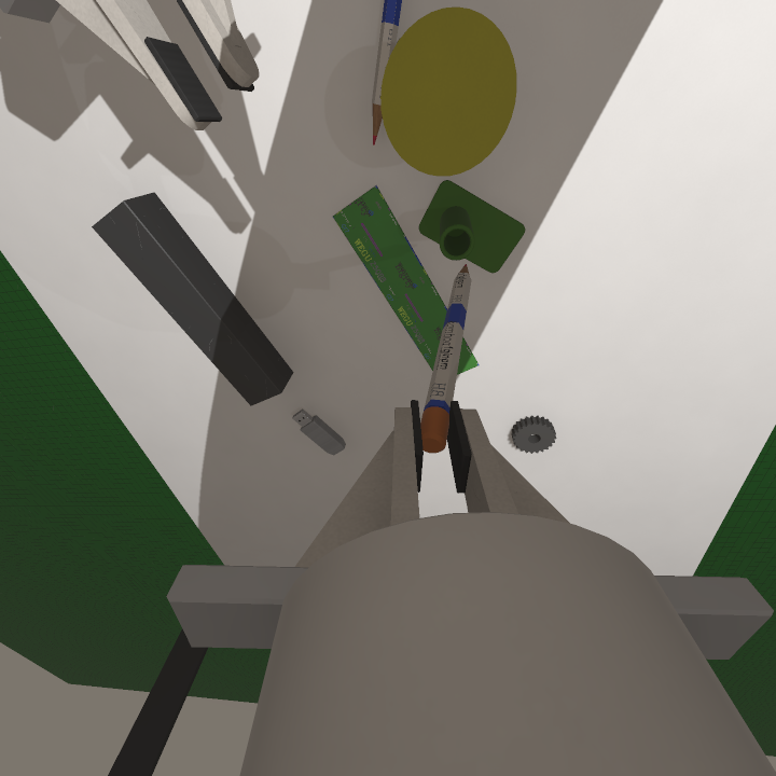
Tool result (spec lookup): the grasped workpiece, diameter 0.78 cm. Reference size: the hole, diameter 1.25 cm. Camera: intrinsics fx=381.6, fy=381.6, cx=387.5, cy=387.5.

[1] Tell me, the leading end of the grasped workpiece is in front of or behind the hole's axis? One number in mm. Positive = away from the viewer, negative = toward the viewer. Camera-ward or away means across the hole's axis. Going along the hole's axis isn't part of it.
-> 11
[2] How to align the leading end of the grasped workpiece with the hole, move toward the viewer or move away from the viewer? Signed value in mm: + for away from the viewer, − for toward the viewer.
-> -11
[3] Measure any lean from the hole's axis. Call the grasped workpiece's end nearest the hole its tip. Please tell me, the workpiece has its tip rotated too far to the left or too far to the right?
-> Too far to the right.
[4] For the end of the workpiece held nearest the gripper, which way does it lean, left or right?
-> left
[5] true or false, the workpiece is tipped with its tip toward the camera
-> true
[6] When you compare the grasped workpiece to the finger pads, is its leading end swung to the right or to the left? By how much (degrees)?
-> right, 12°
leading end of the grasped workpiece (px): [465, 264]
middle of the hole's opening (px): [457, 243]
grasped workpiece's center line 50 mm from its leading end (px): [456, 314]
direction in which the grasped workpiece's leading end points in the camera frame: [0.23, -0.63, 0.74]
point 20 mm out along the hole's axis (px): [458, 255]
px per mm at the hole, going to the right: 2.1
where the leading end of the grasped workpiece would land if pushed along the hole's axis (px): [465, 264]
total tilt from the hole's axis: 8°
